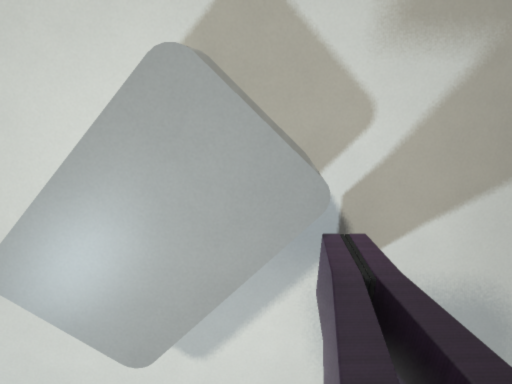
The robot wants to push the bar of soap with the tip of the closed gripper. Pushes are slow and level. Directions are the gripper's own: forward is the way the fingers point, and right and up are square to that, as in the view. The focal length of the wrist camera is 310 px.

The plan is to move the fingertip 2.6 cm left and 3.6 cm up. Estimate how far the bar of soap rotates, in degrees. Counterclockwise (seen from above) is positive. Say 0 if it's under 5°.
32
